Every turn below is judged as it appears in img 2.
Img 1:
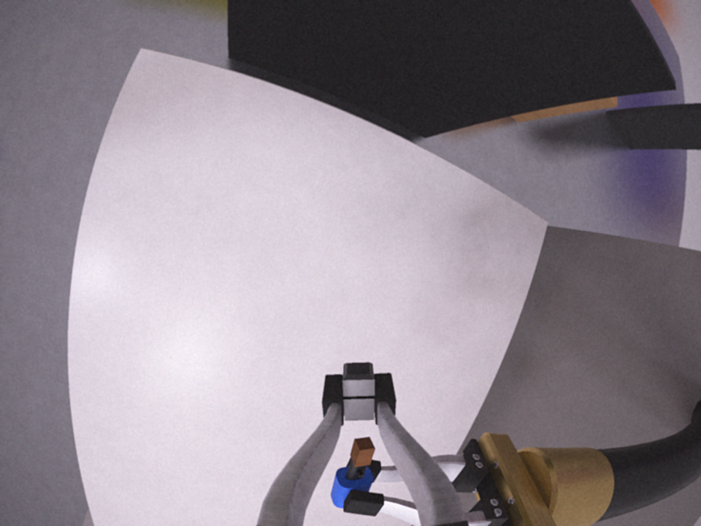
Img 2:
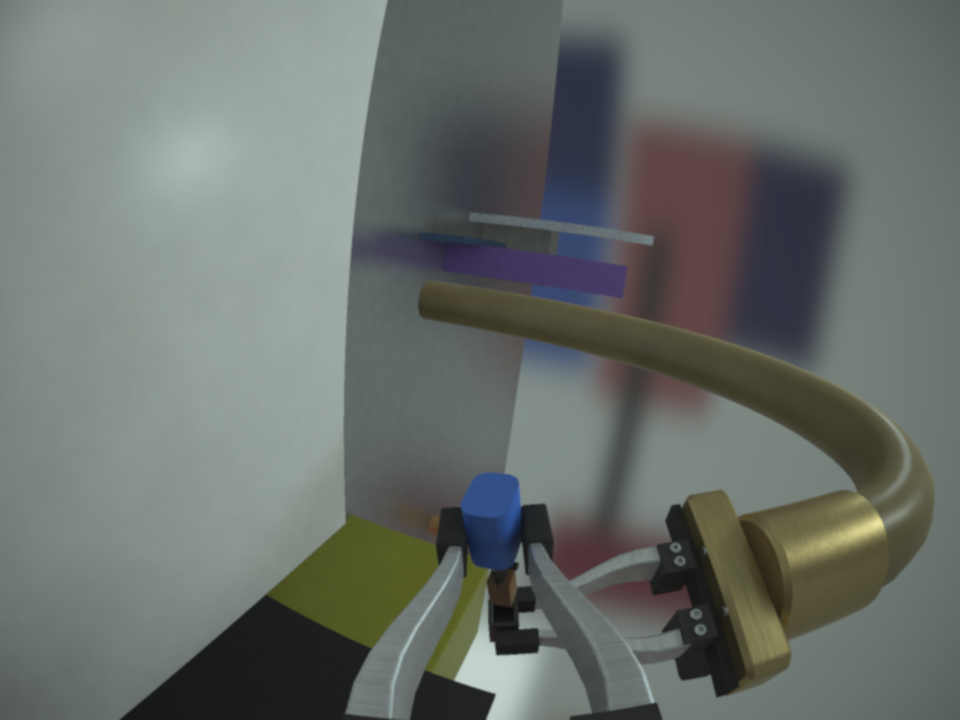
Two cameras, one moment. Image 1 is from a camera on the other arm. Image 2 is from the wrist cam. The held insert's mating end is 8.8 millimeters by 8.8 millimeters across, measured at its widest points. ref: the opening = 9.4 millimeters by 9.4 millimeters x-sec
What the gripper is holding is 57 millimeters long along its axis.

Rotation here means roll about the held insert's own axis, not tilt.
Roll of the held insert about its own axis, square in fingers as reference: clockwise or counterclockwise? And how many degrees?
clockwise, 18.1°
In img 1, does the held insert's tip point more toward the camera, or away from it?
toward
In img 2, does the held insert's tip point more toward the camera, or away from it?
away
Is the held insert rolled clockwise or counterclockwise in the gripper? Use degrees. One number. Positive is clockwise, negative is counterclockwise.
18.1
